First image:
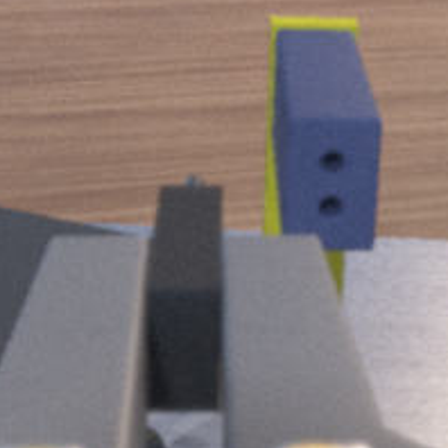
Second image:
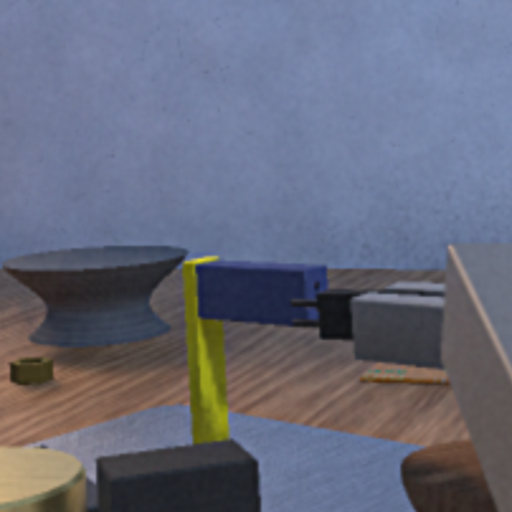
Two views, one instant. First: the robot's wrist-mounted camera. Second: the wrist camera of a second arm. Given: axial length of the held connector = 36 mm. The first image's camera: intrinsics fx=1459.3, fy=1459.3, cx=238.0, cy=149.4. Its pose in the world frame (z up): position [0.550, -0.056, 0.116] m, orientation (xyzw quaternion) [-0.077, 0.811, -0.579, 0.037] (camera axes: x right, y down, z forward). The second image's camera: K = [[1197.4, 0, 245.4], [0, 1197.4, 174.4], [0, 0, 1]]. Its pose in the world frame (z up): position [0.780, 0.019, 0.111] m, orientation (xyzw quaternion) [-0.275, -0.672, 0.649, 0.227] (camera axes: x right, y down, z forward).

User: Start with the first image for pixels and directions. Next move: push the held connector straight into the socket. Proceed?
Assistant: Not yet. Tilt the held connector's rear end 2° away from the camera, pivoting on its tip. Shift the held connector 14.5 mm right. Then push it straight in.
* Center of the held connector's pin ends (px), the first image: (194, 207)
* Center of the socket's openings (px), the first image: (331, 186)
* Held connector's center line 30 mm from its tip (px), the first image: (184, 322)
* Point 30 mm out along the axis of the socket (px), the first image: (354, 307)
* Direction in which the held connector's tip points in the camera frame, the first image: [0.00, -0.29, 0.96]
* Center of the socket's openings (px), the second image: (318, 296)
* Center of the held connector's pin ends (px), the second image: (293, 313)
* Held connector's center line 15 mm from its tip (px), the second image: (343, 314)
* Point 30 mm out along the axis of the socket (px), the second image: (419, 303)
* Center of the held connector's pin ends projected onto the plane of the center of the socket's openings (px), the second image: (285, 312)
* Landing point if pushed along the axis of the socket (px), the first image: (195, 198)

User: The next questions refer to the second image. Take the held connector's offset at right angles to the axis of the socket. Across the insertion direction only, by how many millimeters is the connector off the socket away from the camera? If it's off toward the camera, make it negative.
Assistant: -13.8 mm

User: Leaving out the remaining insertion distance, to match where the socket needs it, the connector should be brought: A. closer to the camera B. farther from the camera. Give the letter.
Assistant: B

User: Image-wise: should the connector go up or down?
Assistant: Up
